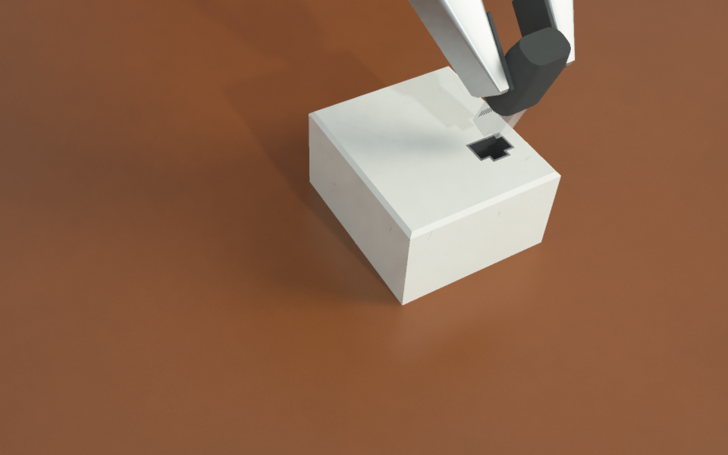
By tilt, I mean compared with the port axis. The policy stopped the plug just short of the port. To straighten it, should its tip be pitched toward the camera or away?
Its tip should be pitched toward the camera.

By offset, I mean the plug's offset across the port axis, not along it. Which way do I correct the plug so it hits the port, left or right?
right

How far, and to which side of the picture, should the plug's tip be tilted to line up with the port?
15° to the right

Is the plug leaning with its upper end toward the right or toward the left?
Its upper end is leaning toward the right.

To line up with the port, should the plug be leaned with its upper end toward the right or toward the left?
Its upper end should be leaned toward the left.
